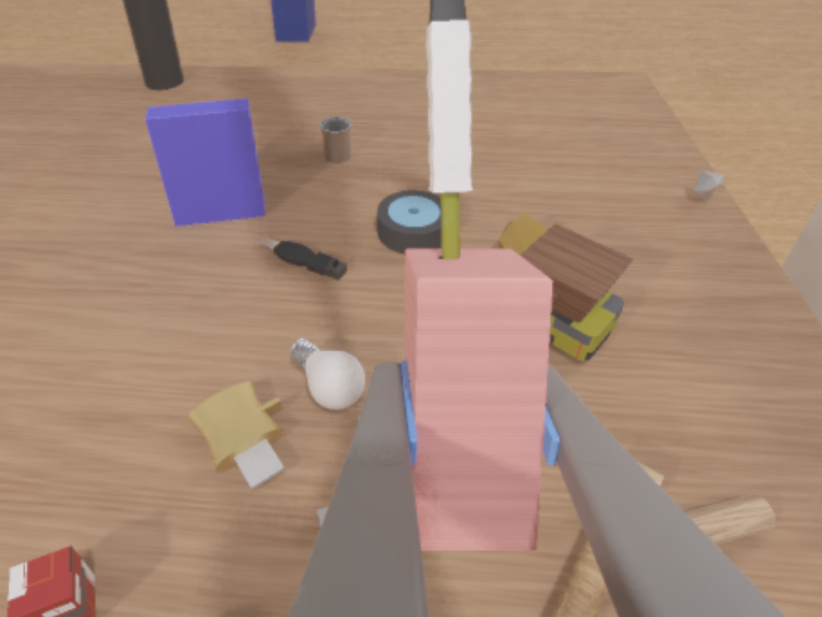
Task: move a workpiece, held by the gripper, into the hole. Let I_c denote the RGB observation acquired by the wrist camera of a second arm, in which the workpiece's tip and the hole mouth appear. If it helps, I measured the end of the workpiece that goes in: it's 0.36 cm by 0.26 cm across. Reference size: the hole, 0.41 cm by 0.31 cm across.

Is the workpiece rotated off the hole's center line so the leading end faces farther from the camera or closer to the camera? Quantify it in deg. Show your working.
If it were straight, the workpiece would be seen about 78° from end-on
It's seen about 79° from end-on
Its back end leans 79 - 78 = 1° farther from the camera, so its leading end points closer to the camera
So: closer, 1 degree
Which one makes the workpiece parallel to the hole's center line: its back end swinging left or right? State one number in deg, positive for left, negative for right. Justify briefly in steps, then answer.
Leading end at (451, 257)
30 mm back along its center line: (448, 104)
If it were straight, that would be at (455, 103)
The difference has a component of 6.6 px left
At about 5.28 px/mm, that's 6.6 / 5.28 = 1.2 mm
Its back end leans asin(1.2 / 30) = 2° that way, so its leading end points right
So: -2
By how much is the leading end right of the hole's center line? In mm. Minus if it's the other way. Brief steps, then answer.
Leading end at (451, 257), hole at (447, 257)
Gap along the axis ≈ 0.2 mm
Pushed straight in, it lands at (451, 258)
Its miss has a component of 3.6 px right
Scale that way ≈ 5.04 px/mm
Offset = 3.6 / 5.04 = 0.7 mm
So: 0.7
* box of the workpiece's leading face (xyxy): [442, 256, 460, 258]
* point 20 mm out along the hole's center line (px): (450, 157)
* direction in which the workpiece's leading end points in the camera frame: [0.04, 0.99, 0.15]
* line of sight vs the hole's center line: 78 degrees
